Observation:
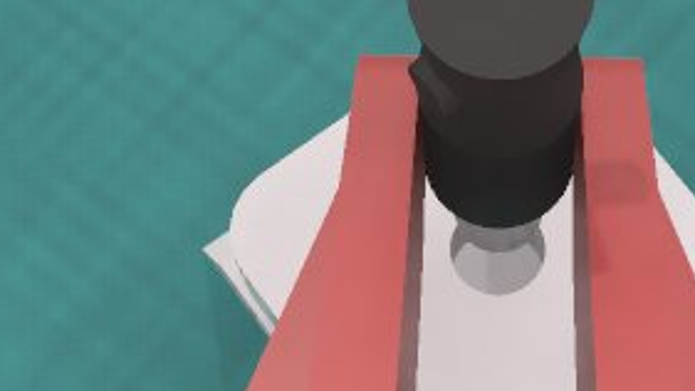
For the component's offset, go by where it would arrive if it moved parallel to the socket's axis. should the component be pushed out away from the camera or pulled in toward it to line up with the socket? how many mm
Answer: pulled in toward the camera, 1.3 mm
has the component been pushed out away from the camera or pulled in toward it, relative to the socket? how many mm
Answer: pushed out away from the camera, 1.3 mm
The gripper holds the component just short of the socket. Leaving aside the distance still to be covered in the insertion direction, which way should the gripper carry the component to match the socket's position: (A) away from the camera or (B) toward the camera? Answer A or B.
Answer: B
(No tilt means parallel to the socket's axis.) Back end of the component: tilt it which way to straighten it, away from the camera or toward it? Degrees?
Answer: Away from the camera, 3°
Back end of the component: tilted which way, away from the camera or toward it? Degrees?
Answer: Toward the camera, 3°
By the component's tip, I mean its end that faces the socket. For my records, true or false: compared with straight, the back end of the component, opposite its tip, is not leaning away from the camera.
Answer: True
